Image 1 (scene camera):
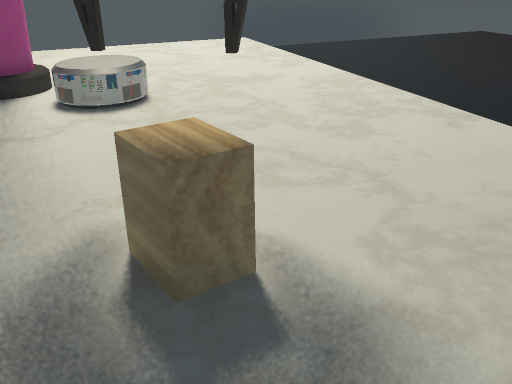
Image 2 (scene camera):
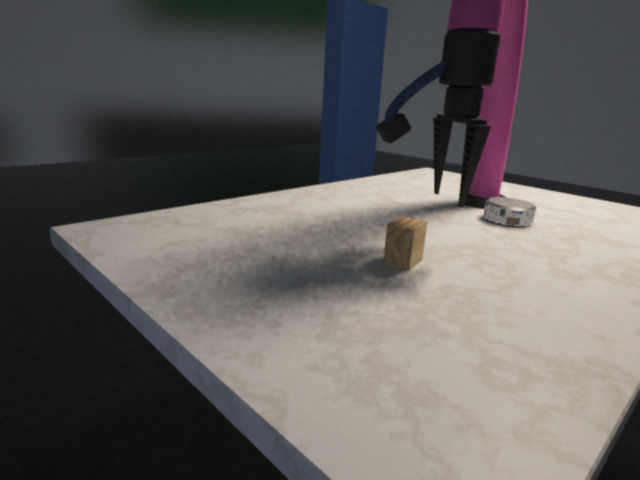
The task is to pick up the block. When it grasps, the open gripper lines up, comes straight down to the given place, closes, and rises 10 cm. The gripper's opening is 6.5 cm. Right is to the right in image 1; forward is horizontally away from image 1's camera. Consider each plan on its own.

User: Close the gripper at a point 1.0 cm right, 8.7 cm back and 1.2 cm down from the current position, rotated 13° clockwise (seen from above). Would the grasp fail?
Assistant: Yes

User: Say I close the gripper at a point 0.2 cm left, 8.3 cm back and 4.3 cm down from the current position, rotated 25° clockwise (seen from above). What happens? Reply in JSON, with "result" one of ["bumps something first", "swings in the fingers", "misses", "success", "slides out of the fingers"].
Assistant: {"result": "slides out of the fingers"}

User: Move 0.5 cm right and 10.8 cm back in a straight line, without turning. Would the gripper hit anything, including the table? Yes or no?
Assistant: No

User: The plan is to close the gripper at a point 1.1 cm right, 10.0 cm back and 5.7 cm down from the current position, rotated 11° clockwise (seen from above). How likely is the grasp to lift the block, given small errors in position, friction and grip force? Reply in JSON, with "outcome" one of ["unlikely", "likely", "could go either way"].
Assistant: {"outcome": "unlikely"}

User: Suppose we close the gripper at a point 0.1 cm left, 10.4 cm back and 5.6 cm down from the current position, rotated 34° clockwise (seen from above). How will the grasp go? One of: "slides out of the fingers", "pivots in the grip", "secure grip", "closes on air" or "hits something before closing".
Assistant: closes on air

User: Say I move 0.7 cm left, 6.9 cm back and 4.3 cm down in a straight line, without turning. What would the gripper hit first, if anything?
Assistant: The block

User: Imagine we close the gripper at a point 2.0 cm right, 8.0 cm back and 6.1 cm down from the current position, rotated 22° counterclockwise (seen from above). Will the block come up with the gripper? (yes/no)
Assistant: yes

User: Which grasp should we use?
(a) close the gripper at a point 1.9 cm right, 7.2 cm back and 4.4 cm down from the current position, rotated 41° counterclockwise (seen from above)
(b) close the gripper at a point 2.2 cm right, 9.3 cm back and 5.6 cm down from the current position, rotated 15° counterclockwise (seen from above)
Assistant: (a)

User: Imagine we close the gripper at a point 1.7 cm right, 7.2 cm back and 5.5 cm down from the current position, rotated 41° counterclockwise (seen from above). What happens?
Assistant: It's held firmly, and lifts cleanly.

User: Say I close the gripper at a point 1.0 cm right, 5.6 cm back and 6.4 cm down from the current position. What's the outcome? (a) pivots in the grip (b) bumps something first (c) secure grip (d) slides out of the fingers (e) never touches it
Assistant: d

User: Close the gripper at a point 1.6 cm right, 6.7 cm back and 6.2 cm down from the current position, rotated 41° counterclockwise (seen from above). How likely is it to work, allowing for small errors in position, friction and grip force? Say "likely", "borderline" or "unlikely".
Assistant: likely

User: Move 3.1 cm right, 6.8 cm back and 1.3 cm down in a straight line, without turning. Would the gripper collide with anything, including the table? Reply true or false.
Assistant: false

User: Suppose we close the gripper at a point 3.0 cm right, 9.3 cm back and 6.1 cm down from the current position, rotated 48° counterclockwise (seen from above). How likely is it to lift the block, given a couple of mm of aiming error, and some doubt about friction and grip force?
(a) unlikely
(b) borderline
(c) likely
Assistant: b
